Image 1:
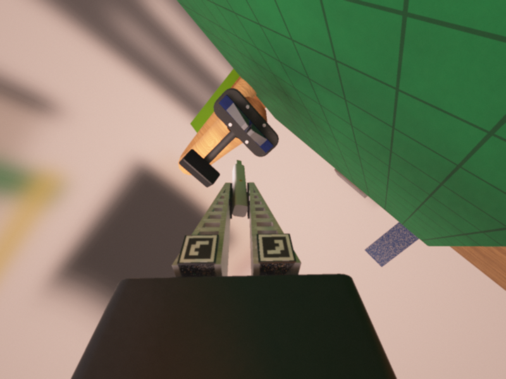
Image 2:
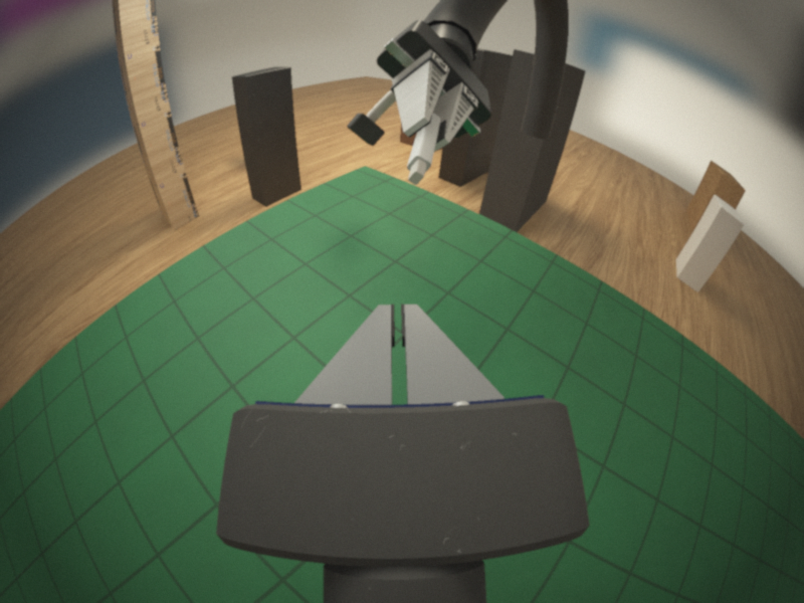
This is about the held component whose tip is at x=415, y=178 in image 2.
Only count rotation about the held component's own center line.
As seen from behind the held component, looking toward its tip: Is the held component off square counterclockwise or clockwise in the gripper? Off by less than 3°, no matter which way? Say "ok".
Clockwise

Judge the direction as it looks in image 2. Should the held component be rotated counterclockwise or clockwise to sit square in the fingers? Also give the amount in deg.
Clockwise, 15°

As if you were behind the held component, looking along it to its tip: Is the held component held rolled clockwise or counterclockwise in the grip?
Clockwise
